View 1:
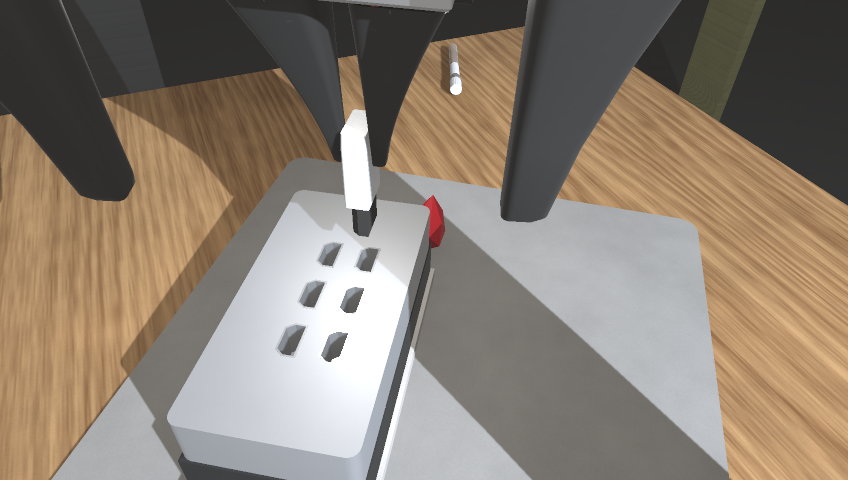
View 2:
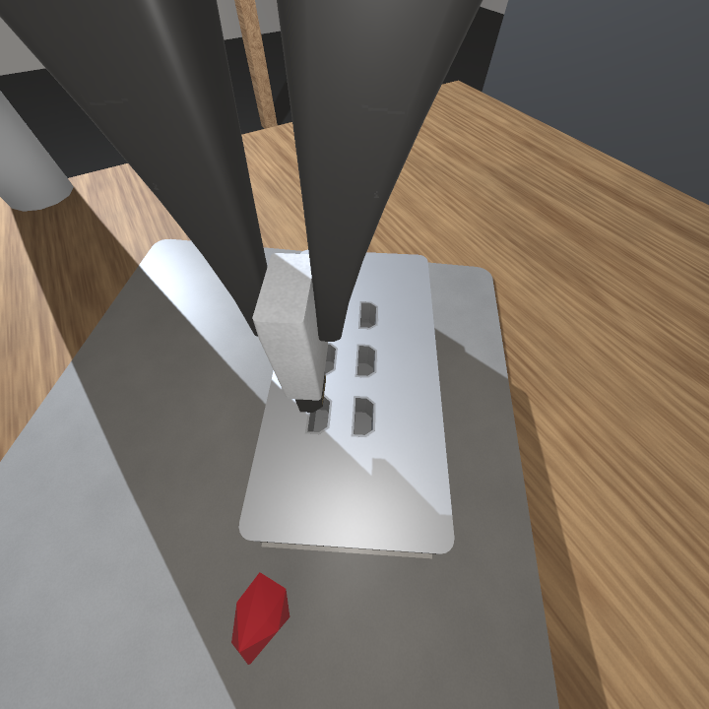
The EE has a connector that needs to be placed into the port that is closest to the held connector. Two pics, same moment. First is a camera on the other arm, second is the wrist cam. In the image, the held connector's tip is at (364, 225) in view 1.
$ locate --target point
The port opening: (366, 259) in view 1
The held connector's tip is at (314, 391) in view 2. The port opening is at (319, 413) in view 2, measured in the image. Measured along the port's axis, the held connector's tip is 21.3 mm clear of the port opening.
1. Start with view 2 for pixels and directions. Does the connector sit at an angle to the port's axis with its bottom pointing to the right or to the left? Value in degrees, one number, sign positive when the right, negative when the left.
0
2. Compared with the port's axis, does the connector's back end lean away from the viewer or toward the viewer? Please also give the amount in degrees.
0°
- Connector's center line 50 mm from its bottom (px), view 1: (359, 129)
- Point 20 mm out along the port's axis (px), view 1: (364, 227)
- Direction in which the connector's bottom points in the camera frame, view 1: [-0.02, 0.75, 0.66]
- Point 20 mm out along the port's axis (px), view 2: (314, 393)
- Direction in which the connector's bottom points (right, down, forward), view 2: [0.00, 0.52, 0.85]
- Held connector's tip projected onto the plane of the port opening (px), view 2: (319, 413)
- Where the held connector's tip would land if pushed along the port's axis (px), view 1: (366, 259)
